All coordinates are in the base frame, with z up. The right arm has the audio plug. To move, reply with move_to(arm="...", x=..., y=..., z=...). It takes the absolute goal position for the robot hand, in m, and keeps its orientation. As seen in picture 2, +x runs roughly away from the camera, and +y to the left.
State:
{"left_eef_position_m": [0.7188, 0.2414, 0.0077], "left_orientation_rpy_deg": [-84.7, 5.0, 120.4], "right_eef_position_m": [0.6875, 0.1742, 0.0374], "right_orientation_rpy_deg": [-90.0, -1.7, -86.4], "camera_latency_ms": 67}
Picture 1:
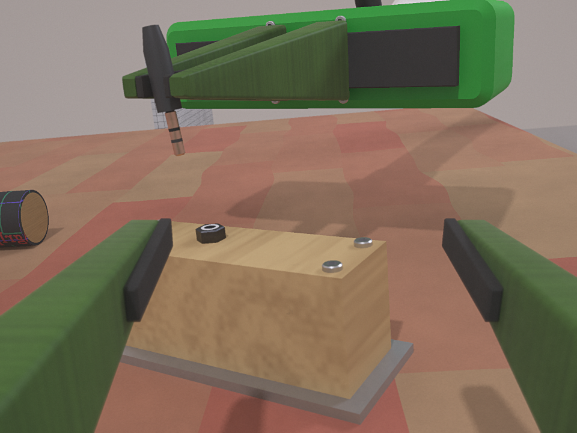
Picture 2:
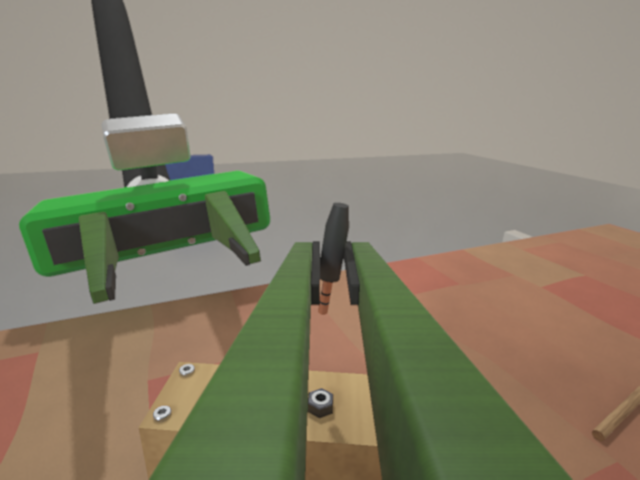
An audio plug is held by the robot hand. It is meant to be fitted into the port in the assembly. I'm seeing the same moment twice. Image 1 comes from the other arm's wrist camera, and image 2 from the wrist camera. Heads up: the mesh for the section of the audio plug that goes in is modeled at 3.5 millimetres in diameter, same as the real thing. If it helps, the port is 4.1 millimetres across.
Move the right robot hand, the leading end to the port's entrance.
move_to(arm="right", x=0.6766, y=0.1733, z=0.0104)
